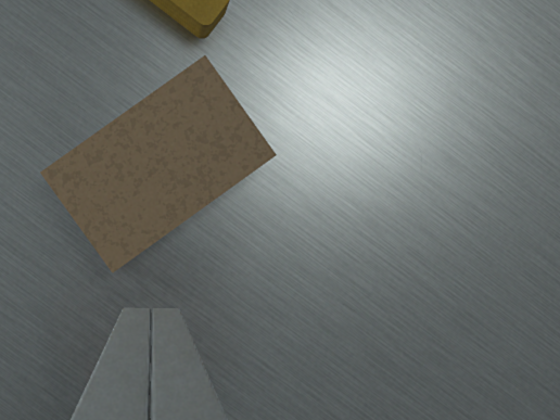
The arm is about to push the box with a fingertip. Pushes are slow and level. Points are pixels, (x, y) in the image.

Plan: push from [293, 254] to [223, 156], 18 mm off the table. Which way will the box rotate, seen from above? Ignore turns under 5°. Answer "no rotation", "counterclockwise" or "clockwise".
counterclockwise

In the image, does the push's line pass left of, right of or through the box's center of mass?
Right of it

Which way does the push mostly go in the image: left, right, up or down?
up
